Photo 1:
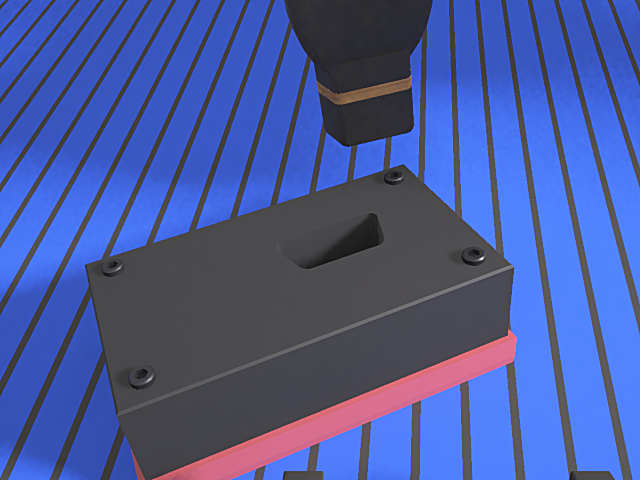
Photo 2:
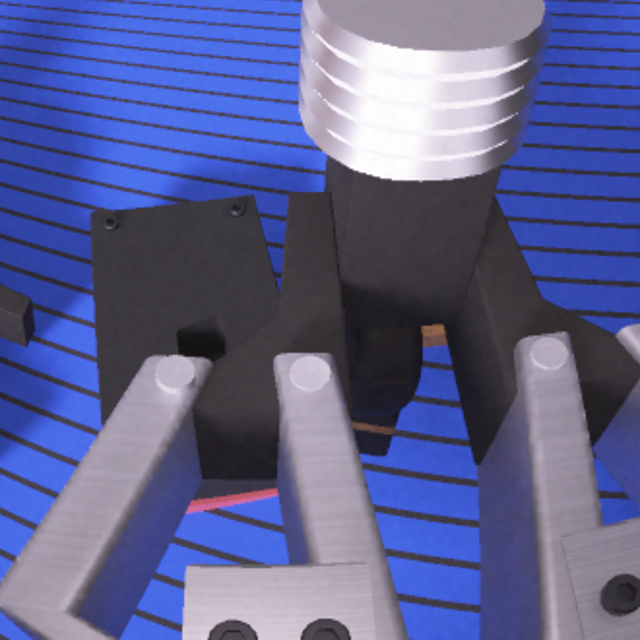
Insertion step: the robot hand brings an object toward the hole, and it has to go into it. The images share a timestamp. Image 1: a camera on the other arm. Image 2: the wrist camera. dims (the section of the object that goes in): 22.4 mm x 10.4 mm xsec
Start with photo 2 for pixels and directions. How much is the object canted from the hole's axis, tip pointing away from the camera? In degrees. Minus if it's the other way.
-3
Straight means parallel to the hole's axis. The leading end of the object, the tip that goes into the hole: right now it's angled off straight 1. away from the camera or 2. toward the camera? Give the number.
2
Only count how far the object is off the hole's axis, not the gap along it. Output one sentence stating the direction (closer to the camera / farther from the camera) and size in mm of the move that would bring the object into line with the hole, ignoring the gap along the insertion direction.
Move it 15.4 mm farther from the camera.
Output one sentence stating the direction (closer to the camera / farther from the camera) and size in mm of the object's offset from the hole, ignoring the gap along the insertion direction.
The object is 15.4 mm closer to the camera.
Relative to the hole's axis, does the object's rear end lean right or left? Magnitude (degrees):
0 degrees
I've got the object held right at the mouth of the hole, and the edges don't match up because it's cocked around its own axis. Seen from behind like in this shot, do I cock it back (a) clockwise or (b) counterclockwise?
b
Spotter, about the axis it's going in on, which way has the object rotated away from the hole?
Clockwise
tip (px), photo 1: [373, 130]
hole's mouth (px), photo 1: [334, 241]
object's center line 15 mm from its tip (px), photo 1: [367, 72]
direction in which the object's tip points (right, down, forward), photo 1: [0.15, 0.78, 0.61]
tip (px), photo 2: [356, 413]
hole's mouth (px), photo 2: [205, 359]
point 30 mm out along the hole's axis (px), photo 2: [198, 283]
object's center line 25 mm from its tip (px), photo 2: [369, 347]
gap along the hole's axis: 6.5 mm
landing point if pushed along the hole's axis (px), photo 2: [353, 426]
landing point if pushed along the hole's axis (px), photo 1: [375, 153]
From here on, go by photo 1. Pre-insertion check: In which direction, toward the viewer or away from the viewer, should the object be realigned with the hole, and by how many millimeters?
Toward the viewer, 34.1 mm
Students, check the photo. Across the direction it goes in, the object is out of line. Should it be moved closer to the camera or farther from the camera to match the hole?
Closer
